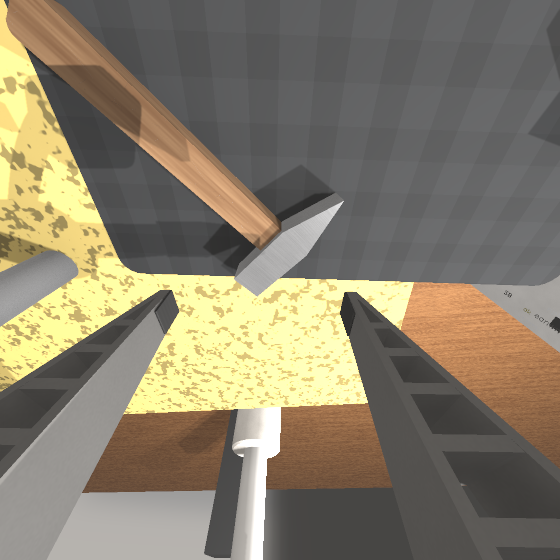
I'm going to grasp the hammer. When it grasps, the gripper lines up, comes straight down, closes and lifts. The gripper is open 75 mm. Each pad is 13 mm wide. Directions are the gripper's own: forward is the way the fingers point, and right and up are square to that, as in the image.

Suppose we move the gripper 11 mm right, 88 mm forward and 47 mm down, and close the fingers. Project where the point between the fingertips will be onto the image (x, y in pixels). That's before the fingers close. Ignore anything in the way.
[281, 280]

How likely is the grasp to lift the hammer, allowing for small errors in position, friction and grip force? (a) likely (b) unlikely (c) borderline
b

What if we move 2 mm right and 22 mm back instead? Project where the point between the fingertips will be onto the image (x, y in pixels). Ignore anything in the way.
[259, 339]

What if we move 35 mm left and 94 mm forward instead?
[227, 228]

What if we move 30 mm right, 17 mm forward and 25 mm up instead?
[325, 235]

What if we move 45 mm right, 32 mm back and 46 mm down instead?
[357, 428]
